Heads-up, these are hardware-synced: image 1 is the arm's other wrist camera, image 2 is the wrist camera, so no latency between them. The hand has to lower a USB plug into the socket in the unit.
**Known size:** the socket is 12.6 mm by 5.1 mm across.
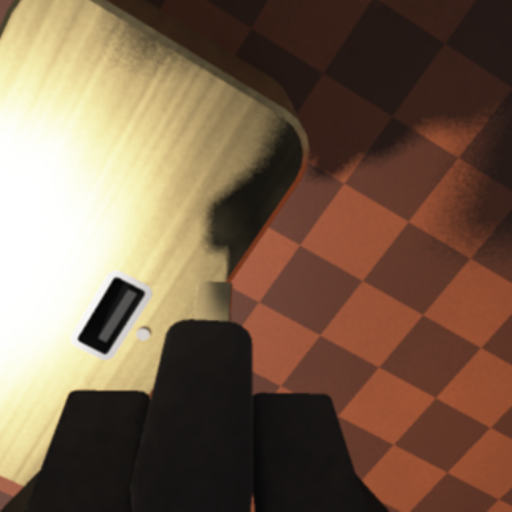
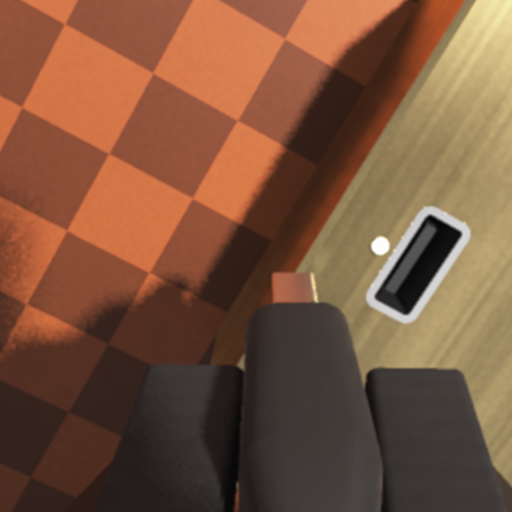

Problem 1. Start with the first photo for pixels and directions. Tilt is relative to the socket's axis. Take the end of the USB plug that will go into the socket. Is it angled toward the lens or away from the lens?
Toward the lens
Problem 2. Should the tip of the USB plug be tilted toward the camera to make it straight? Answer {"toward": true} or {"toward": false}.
{"toward": false}
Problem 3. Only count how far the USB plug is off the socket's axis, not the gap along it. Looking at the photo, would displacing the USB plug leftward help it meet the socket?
Yes
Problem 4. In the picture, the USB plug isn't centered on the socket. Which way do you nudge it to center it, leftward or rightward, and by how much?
Leftward, 14 mm
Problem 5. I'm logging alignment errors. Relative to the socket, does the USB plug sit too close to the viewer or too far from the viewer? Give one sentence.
It sits too close to the viewer.
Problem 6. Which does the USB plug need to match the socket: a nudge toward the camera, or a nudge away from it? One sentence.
It needs a nudge away from the camera.
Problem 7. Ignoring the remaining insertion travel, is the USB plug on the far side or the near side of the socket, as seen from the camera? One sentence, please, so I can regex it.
It is on the near side.
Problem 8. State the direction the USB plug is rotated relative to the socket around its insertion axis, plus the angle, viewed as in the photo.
counterclockwise, 29°
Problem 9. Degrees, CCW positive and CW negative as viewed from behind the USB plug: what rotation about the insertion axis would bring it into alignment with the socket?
-29°
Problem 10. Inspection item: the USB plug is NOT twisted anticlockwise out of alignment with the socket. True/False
False
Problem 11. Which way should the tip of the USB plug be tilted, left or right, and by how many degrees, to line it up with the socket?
Left, 2 degrees
